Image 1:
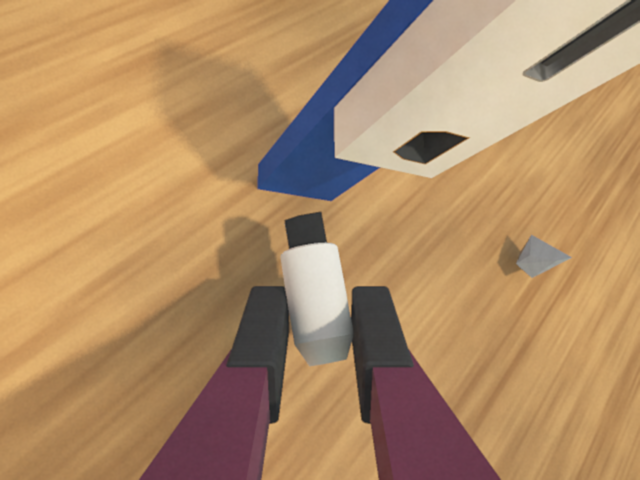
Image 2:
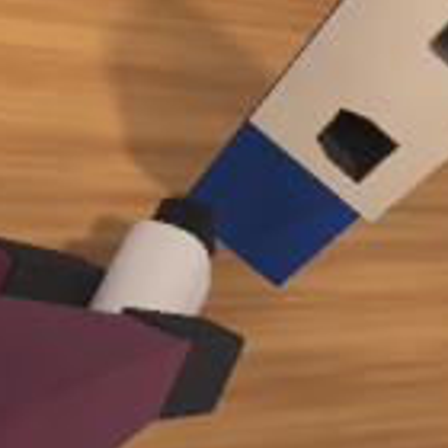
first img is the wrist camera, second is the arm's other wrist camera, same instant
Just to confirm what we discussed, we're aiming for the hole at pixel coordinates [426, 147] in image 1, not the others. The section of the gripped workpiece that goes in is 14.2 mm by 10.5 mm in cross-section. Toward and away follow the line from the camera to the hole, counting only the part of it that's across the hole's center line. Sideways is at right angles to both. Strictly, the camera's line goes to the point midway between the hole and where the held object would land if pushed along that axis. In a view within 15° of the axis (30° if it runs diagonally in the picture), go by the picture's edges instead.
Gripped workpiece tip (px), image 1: [303, 221]
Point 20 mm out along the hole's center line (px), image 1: [433, 231]
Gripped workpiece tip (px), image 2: [190, 220]
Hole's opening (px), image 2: [353, 144]
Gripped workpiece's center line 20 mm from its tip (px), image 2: [150, 299]
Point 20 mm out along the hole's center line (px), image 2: [297, 221]
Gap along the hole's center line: 8.0 mm
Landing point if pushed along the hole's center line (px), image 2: [211, 194]
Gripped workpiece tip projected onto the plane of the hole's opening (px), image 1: [303, 195]
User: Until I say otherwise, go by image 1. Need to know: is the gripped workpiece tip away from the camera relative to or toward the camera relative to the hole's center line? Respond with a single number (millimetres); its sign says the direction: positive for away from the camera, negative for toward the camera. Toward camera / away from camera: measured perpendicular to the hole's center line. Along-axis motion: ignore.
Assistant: 27.6
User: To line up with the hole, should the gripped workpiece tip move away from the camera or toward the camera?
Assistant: Toward
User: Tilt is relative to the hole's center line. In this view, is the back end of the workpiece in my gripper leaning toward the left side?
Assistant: No
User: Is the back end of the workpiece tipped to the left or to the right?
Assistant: right
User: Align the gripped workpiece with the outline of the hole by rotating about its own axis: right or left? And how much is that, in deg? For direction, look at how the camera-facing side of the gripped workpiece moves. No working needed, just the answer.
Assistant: Right, 26 degrees
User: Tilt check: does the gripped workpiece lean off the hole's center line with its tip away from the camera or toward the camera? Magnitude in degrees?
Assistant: Toward, 2 degrees
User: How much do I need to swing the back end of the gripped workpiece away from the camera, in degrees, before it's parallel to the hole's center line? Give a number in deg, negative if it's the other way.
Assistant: -2
